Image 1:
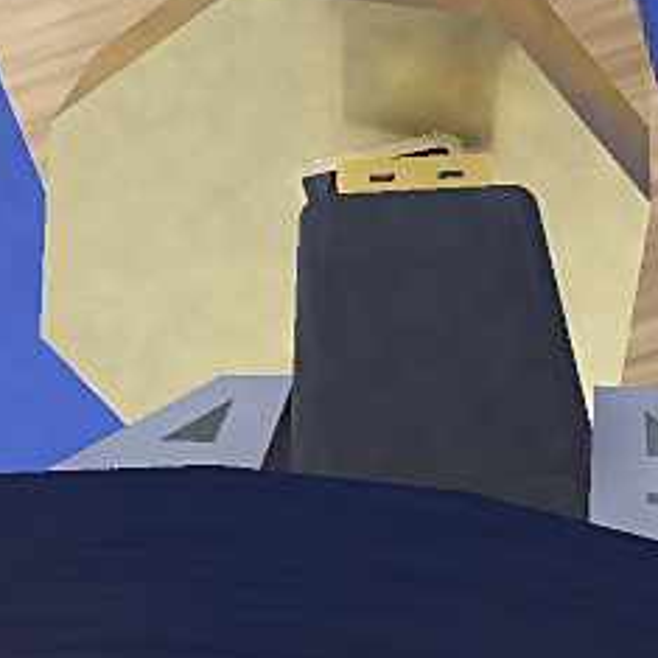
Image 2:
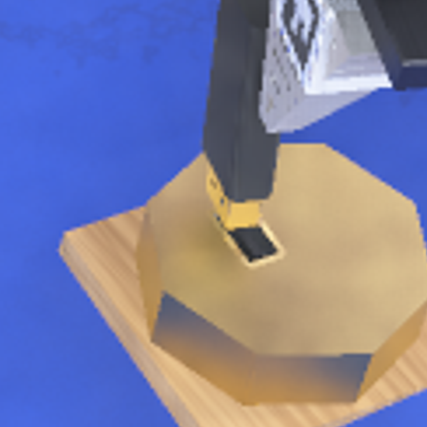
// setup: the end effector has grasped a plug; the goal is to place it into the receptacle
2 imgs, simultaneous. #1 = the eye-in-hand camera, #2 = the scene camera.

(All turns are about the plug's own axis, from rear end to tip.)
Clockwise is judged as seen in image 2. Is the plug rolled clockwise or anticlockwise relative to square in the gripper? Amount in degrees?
1 deg anticlockwise

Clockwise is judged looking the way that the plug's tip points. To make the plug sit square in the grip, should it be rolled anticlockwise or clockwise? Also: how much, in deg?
1 deg clockwise
